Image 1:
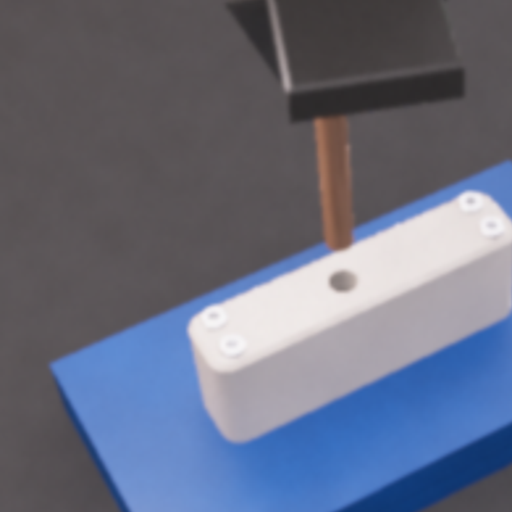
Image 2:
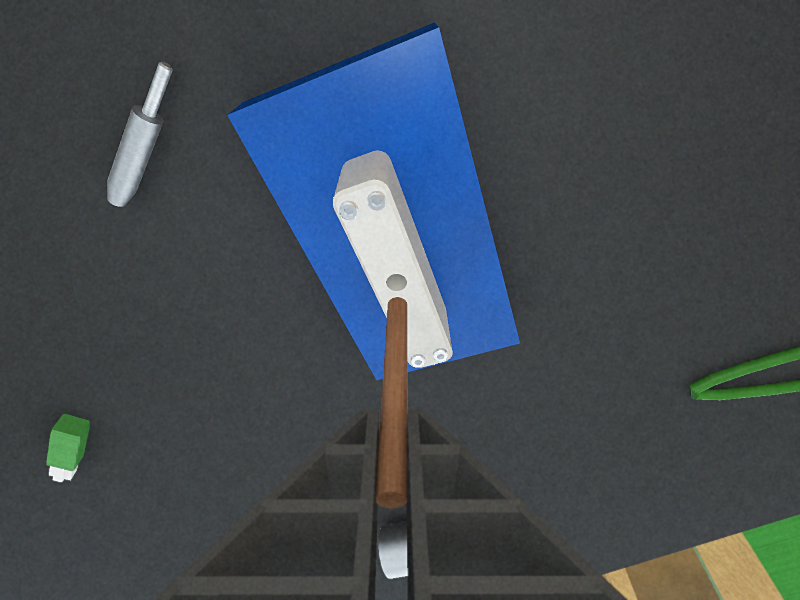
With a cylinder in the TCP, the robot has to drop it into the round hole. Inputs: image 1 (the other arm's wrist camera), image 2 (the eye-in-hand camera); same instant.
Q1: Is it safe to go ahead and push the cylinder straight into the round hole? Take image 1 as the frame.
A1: Yes. It's lined up and straight, so push it straight in.
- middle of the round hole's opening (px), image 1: (343, 281)
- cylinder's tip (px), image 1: (339, 241)
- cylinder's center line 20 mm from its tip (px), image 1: (334, 171)
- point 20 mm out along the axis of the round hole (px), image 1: (338, 214)
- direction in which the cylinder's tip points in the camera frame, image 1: [0.03, 0.61, 0.79]
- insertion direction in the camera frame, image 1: [0.04, 0.62, 0.78]
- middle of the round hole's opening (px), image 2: (396, 282)
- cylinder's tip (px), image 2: (397, 305)
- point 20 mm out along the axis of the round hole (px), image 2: (396, 322)
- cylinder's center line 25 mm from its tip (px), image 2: (395, 366)
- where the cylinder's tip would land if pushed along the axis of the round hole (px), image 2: (397, 282)
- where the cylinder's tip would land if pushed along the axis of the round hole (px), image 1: (342, 280)
